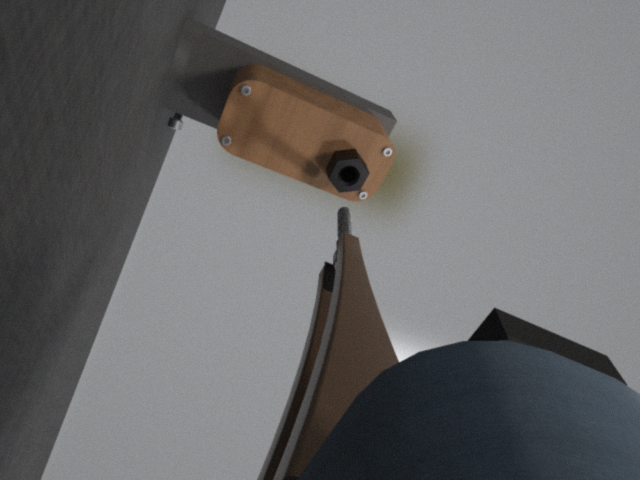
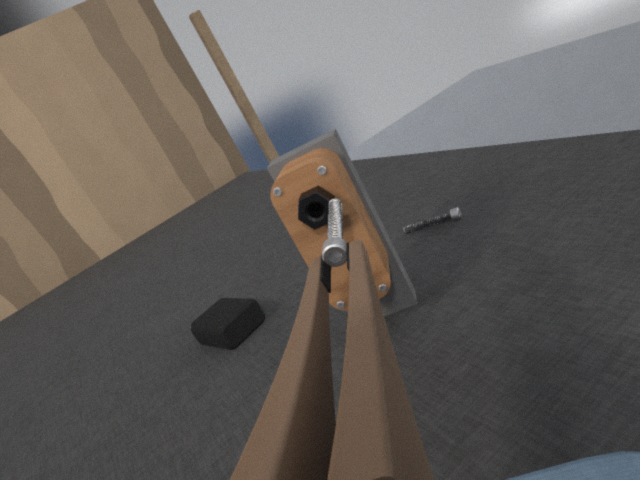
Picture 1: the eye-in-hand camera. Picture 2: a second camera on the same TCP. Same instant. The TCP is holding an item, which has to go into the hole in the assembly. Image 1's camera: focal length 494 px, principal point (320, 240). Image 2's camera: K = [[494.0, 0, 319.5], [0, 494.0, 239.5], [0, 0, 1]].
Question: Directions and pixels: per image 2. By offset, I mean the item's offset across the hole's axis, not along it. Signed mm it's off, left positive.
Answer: -8 mm

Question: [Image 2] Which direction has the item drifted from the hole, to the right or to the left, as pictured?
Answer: It has drifted to the right.

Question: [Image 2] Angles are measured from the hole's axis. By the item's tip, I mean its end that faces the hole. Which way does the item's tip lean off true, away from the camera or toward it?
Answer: Toward

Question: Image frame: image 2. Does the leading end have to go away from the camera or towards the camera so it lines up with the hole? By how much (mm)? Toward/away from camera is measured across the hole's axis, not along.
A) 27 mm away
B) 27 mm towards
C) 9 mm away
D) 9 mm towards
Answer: C

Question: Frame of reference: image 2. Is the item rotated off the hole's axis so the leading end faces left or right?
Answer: Left
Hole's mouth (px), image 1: (348, 175)
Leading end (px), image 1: (344, 212)
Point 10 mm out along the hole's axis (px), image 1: (351, 185)
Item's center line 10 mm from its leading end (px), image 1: (344, 223)
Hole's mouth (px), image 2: (315, 211)
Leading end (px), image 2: (335, 204)
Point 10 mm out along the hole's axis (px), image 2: (313, 219)
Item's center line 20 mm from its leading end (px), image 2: (335, 226)
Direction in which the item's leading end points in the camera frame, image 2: [0.03, -0.49, 0.87]
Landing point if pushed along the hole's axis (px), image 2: (336, 196)
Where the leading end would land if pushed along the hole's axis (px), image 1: (341, 200)
